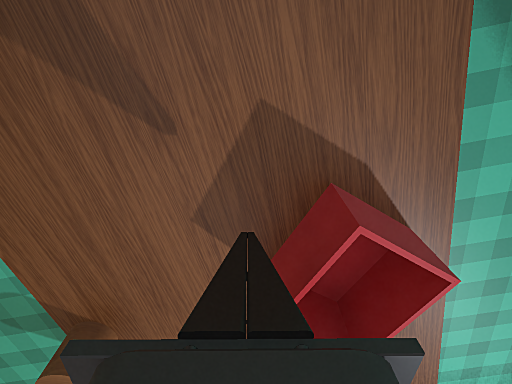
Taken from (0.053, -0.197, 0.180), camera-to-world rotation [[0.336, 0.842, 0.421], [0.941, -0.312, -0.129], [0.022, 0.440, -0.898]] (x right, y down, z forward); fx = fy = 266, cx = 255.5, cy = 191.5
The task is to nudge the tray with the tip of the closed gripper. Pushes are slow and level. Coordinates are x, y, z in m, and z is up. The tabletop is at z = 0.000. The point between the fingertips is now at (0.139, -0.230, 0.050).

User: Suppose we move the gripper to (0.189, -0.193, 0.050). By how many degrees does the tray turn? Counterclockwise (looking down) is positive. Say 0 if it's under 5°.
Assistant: 0

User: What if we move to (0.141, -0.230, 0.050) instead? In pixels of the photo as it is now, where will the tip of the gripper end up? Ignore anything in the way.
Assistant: (248, 238)

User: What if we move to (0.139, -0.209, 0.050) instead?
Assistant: (281, 225)

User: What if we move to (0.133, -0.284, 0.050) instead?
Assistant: (161, 253)

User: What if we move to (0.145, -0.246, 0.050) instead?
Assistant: (227, 250)

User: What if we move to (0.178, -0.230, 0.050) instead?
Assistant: (268, 282)

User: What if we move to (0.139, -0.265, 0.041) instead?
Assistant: (196, 243)

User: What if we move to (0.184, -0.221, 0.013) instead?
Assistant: (278, 249)

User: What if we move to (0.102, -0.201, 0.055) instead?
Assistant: (277, 168)
